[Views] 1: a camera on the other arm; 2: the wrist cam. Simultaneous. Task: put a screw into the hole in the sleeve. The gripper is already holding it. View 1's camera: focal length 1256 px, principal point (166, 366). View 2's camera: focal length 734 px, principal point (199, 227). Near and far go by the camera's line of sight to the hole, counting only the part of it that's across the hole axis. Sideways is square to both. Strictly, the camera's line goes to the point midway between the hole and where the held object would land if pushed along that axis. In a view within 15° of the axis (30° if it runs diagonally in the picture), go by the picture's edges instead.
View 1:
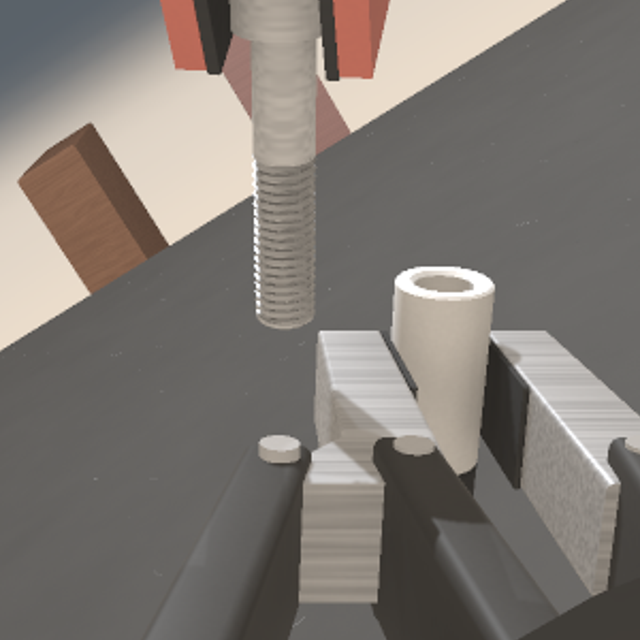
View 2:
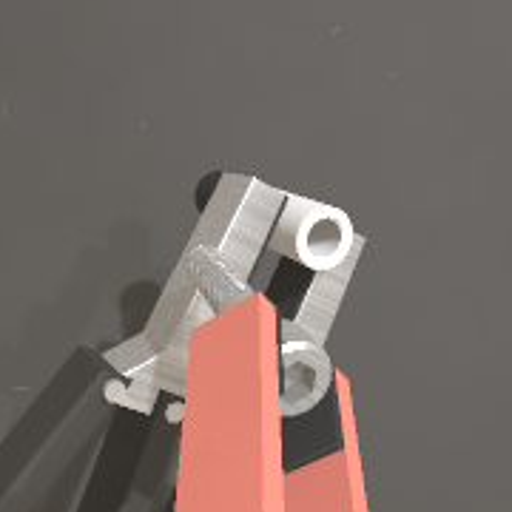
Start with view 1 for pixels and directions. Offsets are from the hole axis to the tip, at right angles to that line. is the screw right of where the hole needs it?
no
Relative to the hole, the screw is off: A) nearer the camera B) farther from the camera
A
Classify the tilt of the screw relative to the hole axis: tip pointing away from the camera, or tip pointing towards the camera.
away
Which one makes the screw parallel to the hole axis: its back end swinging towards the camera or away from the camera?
away
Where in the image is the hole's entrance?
(444, 280)
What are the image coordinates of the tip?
(285, 315)
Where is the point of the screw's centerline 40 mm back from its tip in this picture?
(283, 18)
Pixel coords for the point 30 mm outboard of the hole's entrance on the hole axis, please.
(462, 72)
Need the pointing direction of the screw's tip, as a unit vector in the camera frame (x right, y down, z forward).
[0.06, 0.84, 0.53]
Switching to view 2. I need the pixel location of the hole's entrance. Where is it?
(325, 239)
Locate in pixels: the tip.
(203, 262)
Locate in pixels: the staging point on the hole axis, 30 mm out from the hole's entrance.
(416, 276)
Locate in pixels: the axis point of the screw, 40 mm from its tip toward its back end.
(277, 359)
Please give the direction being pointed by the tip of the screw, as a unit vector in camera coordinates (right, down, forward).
[-0.27, -0.32, 0.91]
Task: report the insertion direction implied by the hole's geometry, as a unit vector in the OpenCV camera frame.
[-0.39, -0.21, 0.90]
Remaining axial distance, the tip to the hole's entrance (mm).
0.7 mm
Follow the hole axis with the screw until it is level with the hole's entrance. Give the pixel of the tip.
(202, 261)
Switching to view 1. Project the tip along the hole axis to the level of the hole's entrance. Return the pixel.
(285, 320)
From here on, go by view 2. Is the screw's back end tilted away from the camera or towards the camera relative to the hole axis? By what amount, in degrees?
towards, 3 degrees
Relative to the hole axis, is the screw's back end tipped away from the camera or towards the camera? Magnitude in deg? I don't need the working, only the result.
towards, 3 degrees
